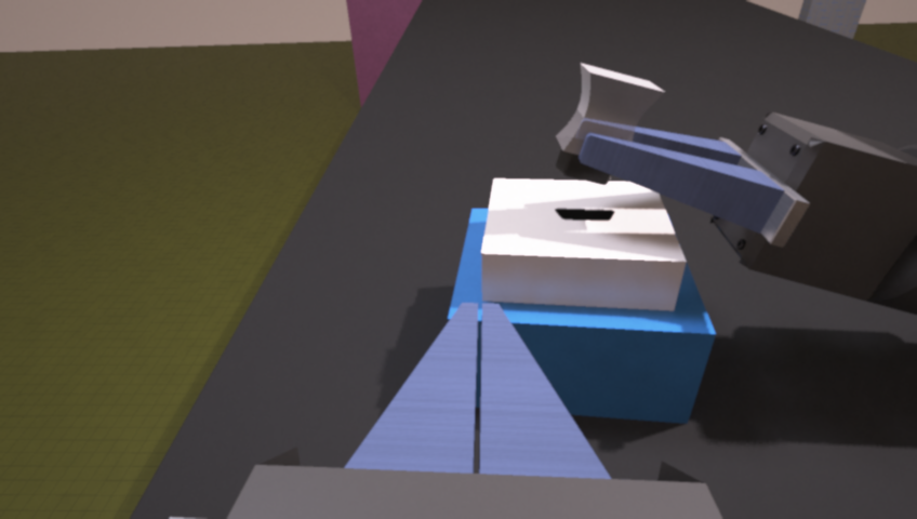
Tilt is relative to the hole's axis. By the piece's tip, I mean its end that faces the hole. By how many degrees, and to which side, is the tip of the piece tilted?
14.1° to the left

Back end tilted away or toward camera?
away

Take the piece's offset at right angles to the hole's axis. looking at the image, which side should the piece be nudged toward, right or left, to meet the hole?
right
